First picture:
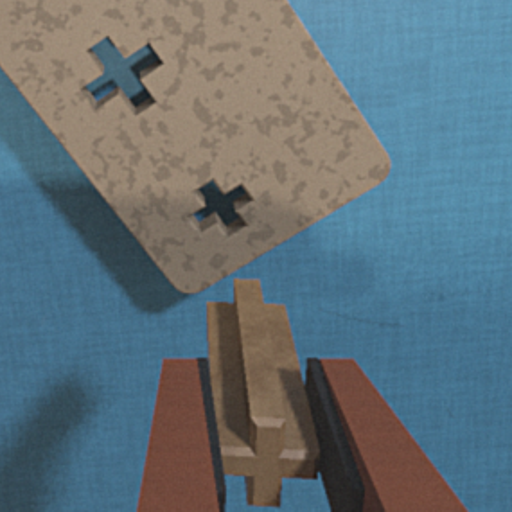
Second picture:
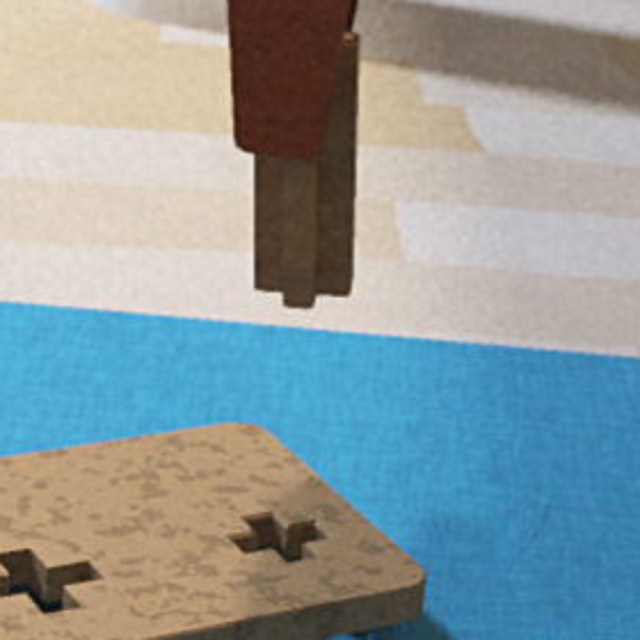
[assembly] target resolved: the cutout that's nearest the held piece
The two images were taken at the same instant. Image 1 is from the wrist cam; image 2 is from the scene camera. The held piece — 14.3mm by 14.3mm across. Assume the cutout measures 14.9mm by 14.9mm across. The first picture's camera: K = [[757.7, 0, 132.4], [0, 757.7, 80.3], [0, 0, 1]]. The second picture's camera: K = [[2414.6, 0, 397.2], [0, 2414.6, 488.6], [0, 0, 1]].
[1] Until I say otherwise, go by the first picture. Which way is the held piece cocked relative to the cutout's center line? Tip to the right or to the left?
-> right
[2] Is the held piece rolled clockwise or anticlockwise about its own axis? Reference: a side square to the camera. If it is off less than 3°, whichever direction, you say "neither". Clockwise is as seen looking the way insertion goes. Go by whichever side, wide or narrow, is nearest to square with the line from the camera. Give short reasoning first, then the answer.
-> Across its tip, its midline runs from (210, 310) to (279, 313)
Square to the camera, that would run from (210, 315) to (279, 308)
So it's rolled about 9° clockwise
Answer: clockwise
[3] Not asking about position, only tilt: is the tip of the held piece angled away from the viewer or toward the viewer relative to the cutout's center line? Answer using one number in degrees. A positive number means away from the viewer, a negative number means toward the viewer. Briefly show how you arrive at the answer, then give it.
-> If it were straight, the held piece would be seen about 35° from end-on
It's seen about 31° from end-on
Its rear end leans 35 - 31 = 4° toward the viewer, so its tip points away from the viewer
Answer: +4
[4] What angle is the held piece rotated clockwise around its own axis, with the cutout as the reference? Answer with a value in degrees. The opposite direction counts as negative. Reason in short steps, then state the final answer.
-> Across its tip, its midline runs from (210, 310) to (279, 313)
Matched to the cutout, that would run from (216, 328) to (274, 295)
So it's rolled about 35° clockwise
Answer: +35
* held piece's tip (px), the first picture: (244, 311)
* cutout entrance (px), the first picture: (220, 209)
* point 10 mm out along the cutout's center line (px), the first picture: (225, 230)
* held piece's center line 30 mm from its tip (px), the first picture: (260, 420)
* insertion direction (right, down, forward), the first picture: [0.00, -0.30, 0.95]
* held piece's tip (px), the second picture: (303, 290)
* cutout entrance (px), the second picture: (280, 536)
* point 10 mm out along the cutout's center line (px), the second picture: (286, 478)
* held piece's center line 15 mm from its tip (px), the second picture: (305, 195)
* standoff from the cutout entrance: 41.1 mm
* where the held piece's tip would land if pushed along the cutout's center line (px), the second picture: (281, 536)
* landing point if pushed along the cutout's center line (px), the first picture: (220, 210)
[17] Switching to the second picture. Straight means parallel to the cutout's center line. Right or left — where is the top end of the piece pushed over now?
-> It is pushed over to the left.
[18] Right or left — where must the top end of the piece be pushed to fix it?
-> It must be pushed to the right.
